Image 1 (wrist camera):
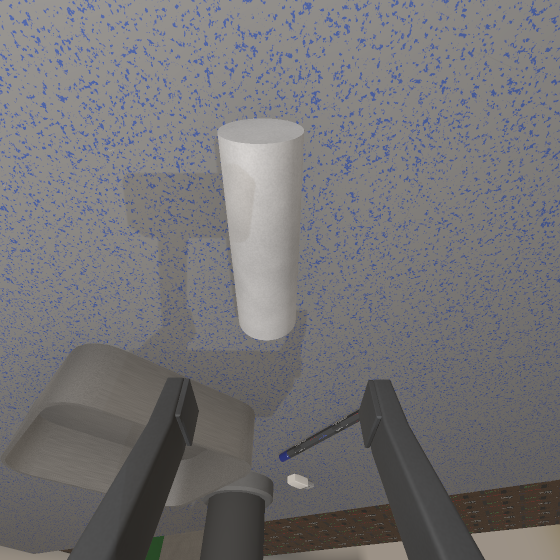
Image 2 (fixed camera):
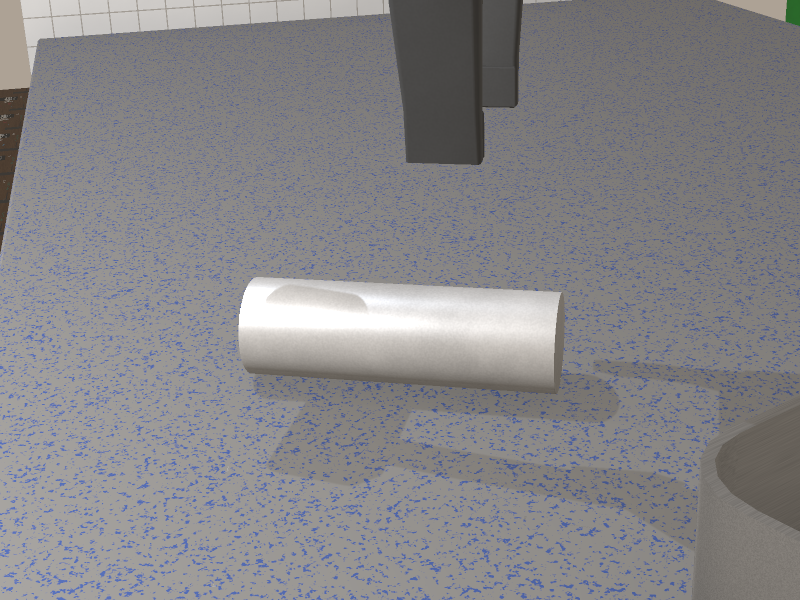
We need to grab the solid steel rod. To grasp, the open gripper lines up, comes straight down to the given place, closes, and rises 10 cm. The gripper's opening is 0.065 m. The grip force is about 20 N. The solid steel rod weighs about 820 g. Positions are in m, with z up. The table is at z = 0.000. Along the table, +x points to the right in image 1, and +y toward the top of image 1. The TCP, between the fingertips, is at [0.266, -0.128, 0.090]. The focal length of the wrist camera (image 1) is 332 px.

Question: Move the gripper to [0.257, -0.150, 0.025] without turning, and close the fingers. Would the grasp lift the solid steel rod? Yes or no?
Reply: No

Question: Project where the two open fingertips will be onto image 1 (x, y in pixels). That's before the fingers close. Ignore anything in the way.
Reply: [209, 314] and [320, 315]

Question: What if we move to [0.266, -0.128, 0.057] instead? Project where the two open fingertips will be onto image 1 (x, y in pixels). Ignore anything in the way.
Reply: [209, 331] and [349, 333]

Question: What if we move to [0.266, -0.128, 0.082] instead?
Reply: [198, 378] and [359, 380]

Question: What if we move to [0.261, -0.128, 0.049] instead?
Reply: [201, 319] and [336, 320]

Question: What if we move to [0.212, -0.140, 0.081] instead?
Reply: [79, 391] and [230, 393]

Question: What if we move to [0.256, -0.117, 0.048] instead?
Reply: [189, 299] and [329, 300]

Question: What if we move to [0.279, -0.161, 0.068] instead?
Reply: [240, 392] and [370, 394]

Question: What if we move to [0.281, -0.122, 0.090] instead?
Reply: [232, 386] and [405, 388]

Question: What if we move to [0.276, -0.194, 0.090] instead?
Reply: [236, 464] and [363, 466]
